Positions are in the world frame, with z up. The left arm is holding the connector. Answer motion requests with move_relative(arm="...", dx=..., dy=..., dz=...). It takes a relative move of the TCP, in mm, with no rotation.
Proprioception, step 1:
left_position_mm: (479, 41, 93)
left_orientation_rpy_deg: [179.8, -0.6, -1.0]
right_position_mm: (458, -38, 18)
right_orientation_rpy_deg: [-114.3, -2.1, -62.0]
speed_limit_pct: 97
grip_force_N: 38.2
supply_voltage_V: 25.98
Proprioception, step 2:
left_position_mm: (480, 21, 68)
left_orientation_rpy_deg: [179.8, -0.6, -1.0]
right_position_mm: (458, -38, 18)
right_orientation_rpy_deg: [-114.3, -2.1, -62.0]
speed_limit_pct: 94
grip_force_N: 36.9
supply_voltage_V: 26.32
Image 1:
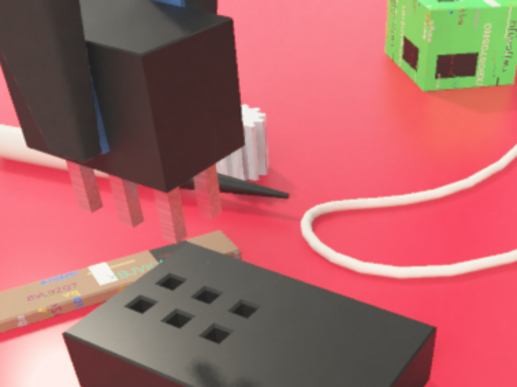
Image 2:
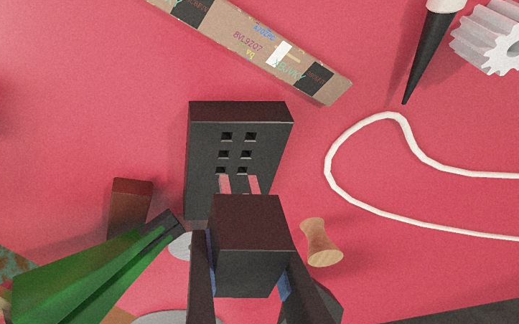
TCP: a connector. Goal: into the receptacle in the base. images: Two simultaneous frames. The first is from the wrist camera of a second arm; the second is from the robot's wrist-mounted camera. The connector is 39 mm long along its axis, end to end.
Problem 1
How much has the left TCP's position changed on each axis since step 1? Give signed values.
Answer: (1, -20, -25)
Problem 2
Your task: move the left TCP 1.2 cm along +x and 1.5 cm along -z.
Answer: move_relative(arm="left", dx=12, dy=0, dz=-15)
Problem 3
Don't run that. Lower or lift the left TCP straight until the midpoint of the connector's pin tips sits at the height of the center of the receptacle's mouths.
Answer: move_relative(arm="left", dx=0, dy=0, dz=-30)
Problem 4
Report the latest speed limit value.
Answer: 94%
